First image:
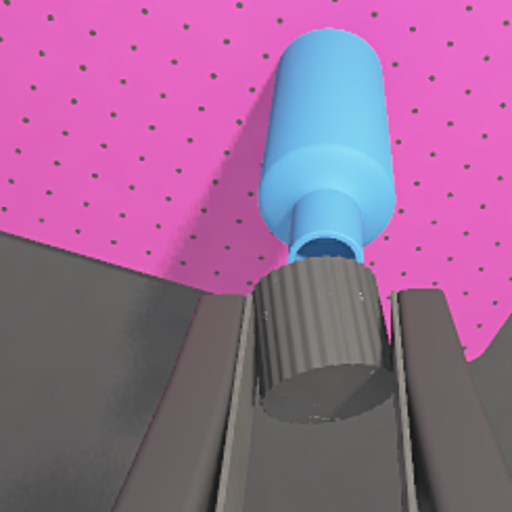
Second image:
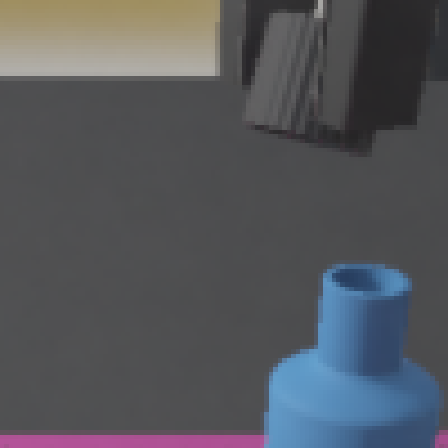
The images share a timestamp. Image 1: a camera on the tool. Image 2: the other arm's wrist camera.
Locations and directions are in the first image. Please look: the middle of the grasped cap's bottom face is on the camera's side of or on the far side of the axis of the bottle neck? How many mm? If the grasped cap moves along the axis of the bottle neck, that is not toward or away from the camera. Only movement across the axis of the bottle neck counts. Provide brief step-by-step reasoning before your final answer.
The first image: leading end at [313, 291], bottle neck at [325, 261]
The second image: leading end at [305, 139], bottle neck at [367, 279]
Let g be the gap along the axis, d the offset away from the first image's camera, and s the offset to the right in the first image
s ≈ -2.0 mm
In the first image it looks 4.8 mm out along the axis: 0.64 g + 0.77 d + 0.01 s = 4.8
In the second image it looks 20.8 mm out along the axis: 0.93 g + 0.2 d + 0.29 s = 20.8
Solving: g = 26.4 mm, d = -15.6 mm
Answer: camera's side, 15.6 mm
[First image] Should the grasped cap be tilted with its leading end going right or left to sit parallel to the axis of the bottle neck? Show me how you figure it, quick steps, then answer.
Leading end at [313, 291]
10 mm back along its center line: [322, 347]
If it were straight, that would be at [312, 336]
The difference has a component of 11.0 px right
At about 6.54 px/mm, that's 11.0 / 6.54 = 1.7 mm
Its rear end leans asin(1.7 / 10) = 10° that way, so its leading end points left
Answer: right
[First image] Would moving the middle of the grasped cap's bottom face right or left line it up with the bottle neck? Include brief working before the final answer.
Leading end at [313, 291], bottle neck at [325, 261]
Gap along the axis ≈ 26.3 mm
Pushed straight on, it lands at [317, 197]
Its miss has a component of 10.0 px left
Scale that way ≈ 5.11 px/mm
Offset = 10.0 / 5.11 = 2.0 mm
Answer: right
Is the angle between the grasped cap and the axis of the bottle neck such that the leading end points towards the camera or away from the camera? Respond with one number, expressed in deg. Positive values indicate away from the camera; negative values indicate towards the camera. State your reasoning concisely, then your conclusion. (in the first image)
If it were straight, the grasped cap would be seen about 42° from end-on
It's seen about 60° from end-on
Its rear end leans 60 - 42 = 18° away from the camera, so its leading end points towards the camera
Answer: -18
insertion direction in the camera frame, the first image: [-0.02, -0.52, 0.85]
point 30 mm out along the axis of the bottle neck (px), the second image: [385, 109]
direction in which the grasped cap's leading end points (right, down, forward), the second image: [-0.25, 0.96, 0.10]
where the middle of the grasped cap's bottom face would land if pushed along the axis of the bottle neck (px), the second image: [293, 294]
